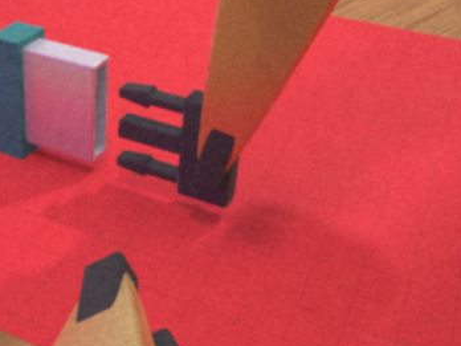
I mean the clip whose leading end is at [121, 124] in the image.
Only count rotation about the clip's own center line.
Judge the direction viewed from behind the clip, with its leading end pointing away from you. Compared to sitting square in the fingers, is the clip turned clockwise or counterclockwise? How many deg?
clockwise, 0.8 deg
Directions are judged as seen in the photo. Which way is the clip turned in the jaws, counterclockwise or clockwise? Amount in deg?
clockwise, 0.8 deg
